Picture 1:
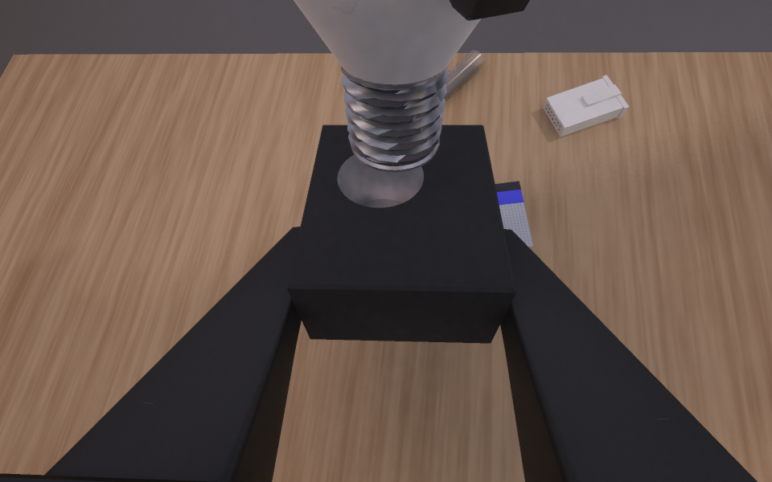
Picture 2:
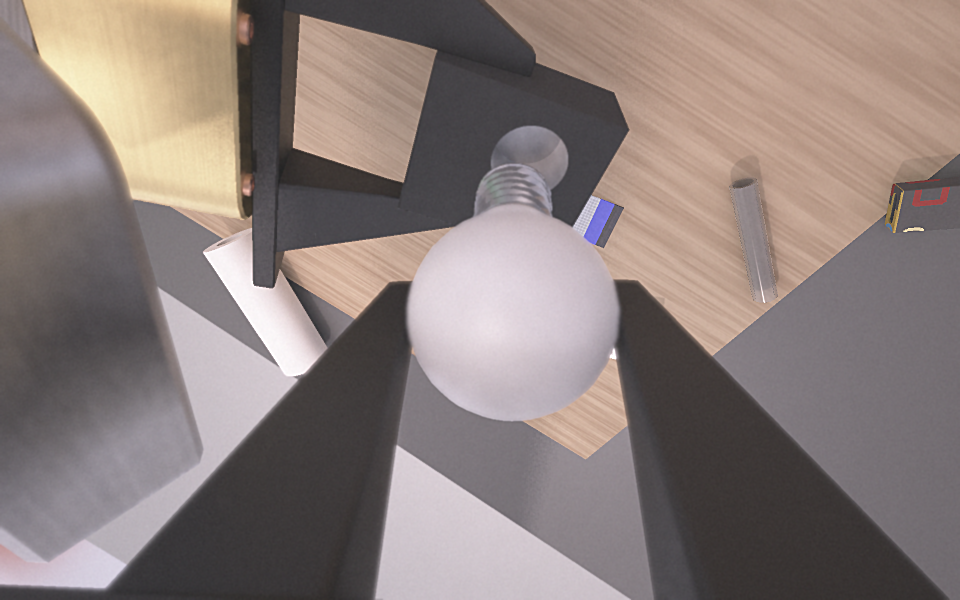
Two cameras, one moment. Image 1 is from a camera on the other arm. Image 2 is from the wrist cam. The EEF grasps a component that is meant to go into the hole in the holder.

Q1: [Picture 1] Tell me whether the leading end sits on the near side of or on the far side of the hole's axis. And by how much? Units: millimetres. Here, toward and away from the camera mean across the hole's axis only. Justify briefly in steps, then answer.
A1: Picture 1: leading end at (394, 143), hole at (380, 175)
Picture 2: leading end at (513, 194), hole at (529, 163)
Let g be the gap along the axis, d the offset away from picture 1's camera, and s the offset to the right in picture 1
s ≈ 3.0 mm
In picture 1 it looks 5.8 mm out along the axis: 0.73 g + 0.68 d - 0.02 s = 5.8
In picture 2 it looks -4.1 mm across the axis (right is positive): 0.92 d - 0.39 s = -4.1
Solving: g = 11.0 mm, d = -3.2 mm
So: Near side, 3.2 mm
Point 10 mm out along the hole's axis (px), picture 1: (378, 137)
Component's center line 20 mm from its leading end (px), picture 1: (394, 32)
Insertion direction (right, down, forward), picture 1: [0.02, 0.60, 0.80]
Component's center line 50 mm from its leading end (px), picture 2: (510, 371)
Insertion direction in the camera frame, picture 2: [0.04, -0.70, 0.71]
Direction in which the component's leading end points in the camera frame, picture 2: [0.06, -0.70, 0.71]
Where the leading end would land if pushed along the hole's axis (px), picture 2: (513, 170)
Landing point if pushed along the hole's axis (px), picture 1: (394, 185)
